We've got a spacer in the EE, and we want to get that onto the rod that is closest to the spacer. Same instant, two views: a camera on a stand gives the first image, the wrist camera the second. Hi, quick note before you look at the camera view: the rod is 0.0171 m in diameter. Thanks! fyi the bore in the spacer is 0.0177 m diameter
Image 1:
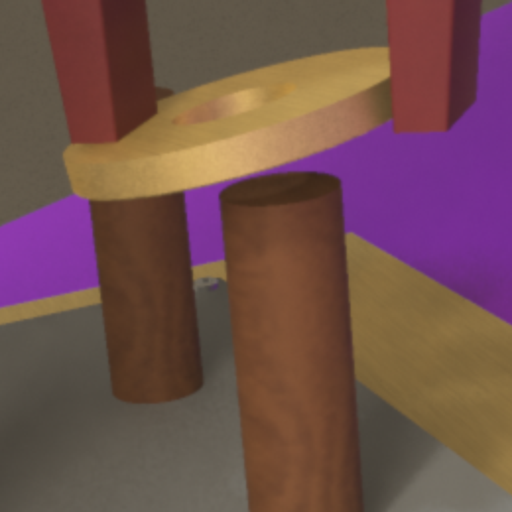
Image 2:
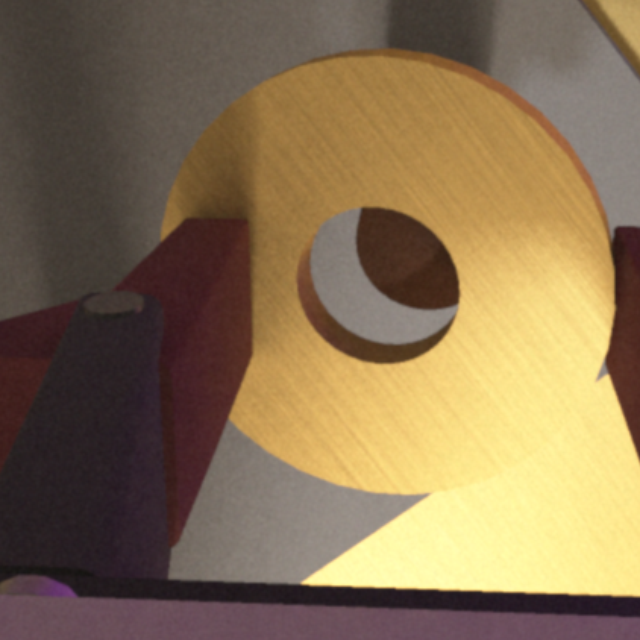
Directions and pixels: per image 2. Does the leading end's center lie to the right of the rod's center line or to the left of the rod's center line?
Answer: left
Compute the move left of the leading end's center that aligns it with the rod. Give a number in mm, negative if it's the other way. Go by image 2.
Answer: -4
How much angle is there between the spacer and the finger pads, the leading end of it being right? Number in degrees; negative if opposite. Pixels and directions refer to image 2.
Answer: +10
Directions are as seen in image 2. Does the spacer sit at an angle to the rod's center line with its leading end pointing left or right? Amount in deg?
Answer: right, 10°
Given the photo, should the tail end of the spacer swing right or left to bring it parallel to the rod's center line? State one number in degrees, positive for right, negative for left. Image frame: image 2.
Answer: +10
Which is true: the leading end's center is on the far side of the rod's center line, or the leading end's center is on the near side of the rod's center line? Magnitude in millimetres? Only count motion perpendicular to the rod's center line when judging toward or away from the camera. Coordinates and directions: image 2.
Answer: far side, 1 mm
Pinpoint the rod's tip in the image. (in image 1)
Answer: (279, 188)
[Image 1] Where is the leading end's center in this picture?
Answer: (242, 140)
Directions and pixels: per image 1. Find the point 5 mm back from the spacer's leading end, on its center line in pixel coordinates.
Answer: (234, 106)
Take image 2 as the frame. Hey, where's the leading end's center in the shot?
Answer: (387, 269)
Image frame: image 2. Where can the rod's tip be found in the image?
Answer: (428, 242)
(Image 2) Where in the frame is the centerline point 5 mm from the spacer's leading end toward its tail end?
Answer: (377, 286)
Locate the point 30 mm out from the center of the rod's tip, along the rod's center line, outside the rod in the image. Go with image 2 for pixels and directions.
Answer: (426, 352)
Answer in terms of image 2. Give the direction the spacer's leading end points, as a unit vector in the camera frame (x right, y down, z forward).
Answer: [0.22, -0.26, 0.94]
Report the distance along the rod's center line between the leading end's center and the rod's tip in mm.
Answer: 7 mm
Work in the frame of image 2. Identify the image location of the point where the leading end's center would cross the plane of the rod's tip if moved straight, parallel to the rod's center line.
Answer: (390, 248)
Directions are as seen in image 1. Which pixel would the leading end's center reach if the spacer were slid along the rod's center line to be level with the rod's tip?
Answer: (247, 190)
